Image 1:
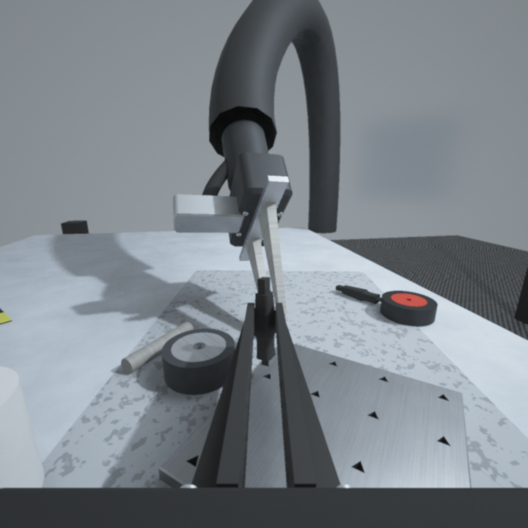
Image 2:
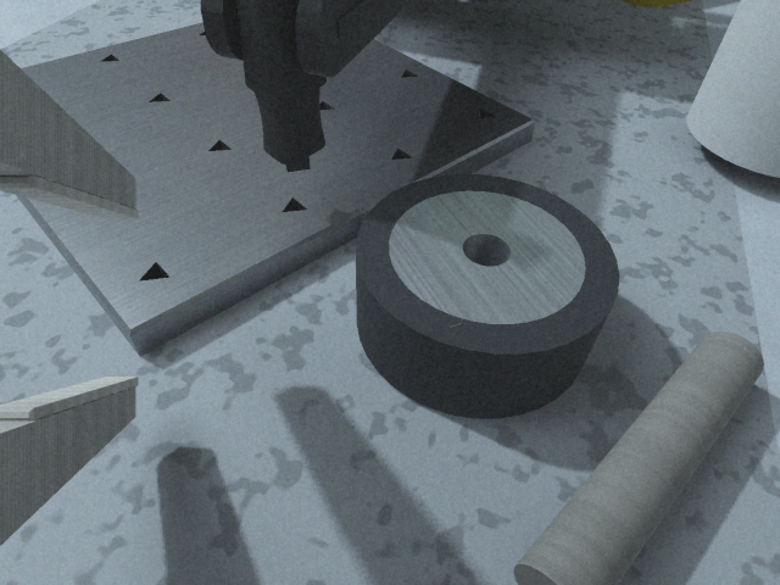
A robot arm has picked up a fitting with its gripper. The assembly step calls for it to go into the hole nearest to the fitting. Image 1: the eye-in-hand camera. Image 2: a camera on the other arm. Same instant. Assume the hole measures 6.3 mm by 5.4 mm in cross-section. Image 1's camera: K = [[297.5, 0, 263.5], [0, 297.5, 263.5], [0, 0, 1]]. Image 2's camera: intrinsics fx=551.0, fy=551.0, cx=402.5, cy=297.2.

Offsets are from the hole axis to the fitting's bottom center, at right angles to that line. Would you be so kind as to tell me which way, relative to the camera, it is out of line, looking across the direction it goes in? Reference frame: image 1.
Toward the camera
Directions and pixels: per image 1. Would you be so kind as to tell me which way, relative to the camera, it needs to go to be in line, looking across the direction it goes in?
Away from the camera
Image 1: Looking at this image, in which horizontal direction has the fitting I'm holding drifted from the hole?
To the left.
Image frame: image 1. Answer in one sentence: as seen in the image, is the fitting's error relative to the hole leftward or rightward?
Its error is leftward.
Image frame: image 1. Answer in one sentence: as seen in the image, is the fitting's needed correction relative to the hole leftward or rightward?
Its needed correction is rightward.
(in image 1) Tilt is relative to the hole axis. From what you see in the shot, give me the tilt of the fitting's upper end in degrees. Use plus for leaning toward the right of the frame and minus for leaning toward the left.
-2°
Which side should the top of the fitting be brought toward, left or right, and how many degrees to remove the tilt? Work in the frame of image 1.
Right, 2°
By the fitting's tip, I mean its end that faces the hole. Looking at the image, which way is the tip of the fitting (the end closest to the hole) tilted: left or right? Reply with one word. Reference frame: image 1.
right
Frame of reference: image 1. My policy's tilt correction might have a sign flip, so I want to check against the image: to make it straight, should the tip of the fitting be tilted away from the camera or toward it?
The tip should be tilted away from the camera.
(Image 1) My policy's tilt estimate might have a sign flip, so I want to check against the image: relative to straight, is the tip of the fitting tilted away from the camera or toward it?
The tip is tilted toward the camera.
